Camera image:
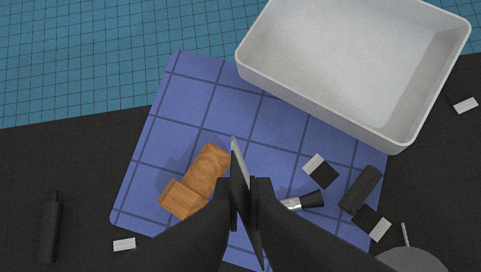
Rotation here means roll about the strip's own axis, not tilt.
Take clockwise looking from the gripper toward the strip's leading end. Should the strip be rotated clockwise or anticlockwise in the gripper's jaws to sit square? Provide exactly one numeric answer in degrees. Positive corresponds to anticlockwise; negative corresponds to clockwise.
-19
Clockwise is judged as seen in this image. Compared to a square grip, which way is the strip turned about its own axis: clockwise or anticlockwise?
anticlockwise
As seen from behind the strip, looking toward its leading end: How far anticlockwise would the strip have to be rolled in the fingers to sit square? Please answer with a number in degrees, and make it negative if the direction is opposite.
-19
